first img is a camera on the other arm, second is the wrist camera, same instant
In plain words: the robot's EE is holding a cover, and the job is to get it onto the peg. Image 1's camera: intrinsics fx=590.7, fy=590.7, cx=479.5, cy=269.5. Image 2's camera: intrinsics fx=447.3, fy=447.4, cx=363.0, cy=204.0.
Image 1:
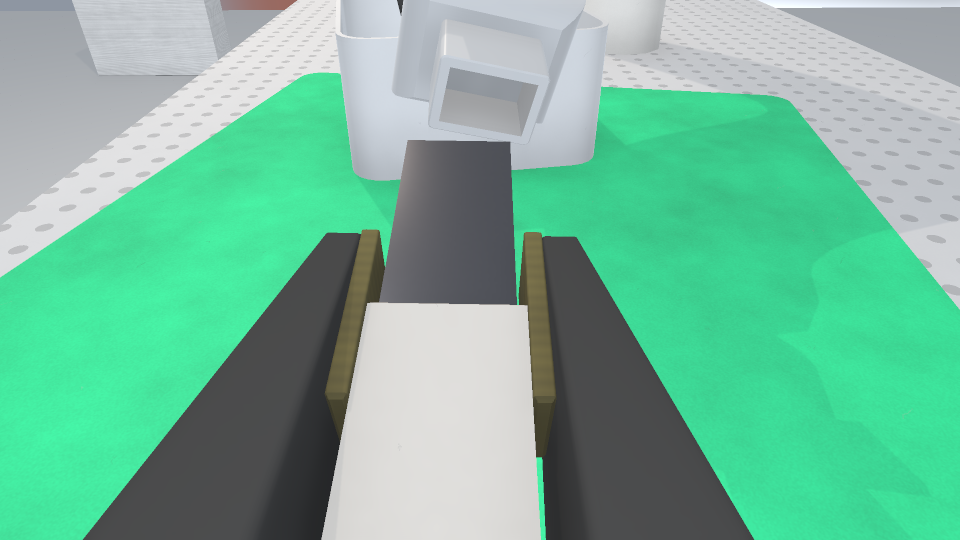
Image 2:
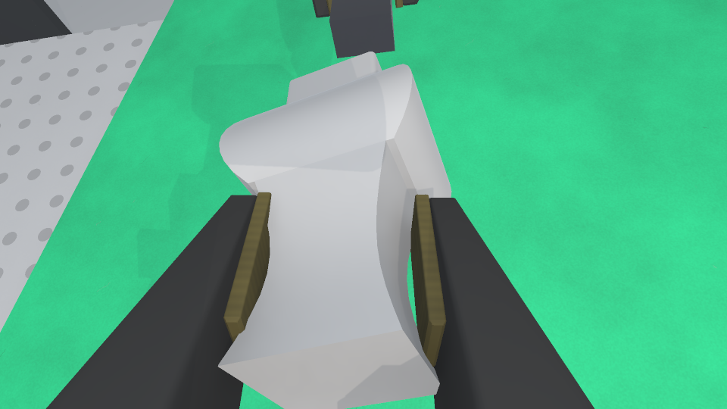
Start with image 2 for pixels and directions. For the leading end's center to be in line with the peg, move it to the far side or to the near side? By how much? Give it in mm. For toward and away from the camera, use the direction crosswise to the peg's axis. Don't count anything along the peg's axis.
near side, 2.2 mm

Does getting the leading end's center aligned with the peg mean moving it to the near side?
yes

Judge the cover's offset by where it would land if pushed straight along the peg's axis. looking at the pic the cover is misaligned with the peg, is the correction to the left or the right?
to the right

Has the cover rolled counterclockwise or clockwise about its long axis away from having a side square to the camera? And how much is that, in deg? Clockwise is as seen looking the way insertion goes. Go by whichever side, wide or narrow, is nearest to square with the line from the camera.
counterclockwise, 23°

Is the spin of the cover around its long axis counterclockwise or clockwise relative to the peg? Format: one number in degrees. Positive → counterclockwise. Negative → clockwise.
13

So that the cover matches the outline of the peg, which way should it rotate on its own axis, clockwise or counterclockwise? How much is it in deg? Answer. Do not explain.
clockwise, 13°

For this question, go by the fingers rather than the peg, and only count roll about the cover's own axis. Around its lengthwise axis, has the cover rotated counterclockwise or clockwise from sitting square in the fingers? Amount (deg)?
counterclockwise, 21°

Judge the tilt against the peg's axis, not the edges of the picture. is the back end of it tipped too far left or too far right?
right

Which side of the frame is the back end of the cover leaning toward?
Right

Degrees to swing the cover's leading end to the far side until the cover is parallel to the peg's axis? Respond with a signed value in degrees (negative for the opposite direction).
-1

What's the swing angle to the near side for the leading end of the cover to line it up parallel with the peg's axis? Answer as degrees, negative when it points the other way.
1
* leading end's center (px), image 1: (487, 103)
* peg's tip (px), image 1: (459, 169)
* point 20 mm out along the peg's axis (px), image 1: (463, 105)
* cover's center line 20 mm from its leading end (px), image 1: (484, 54)
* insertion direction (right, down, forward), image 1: [-0.01, 0.71, -0.70]
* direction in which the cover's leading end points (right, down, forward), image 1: [0.03, 0.72, -0.69]
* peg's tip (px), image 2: (362, 36)
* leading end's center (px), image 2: (343, 93)
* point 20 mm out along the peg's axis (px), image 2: (361, 78)
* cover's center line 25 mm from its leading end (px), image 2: (342, 164)
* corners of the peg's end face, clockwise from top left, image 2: (329, 21), (391, 12), (395, 50), (337, 58)
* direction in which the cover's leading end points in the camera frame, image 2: [-0.02, -0.74, 0.67]
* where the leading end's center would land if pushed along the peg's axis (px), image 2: (347, 42)
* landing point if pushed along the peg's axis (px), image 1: (487, 175)
